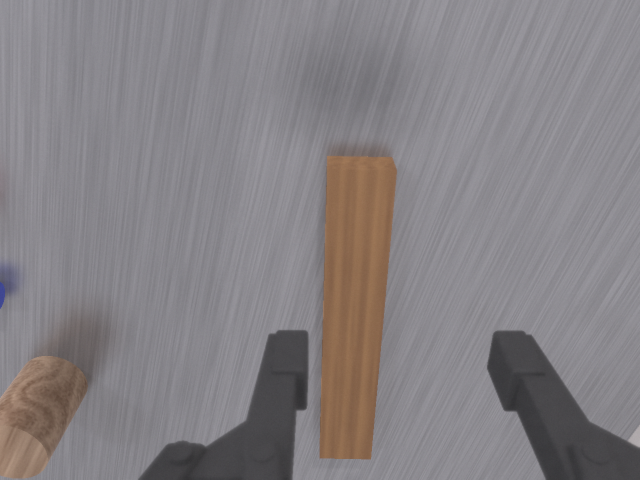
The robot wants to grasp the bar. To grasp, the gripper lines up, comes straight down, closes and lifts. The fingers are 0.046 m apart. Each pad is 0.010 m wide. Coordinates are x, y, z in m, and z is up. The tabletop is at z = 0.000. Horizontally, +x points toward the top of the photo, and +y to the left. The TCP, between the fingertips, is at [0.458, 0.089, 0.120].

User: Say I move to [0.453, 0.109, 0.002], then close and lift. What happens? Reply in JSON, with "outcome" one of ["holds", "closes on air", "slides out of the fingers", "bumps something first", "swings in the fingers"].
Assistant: {"outcome": "bumps something first"}

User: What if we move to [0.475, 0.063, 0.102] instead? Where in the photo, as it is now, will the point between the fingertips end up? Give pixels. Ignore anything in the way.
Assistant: [491, 258]

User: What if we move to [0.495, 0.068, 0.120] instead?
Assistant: [505, 215]

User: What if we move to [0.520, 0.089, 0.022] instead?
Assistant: [377, 40]

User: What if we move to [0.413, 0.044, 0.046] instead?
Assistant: [478, 319]
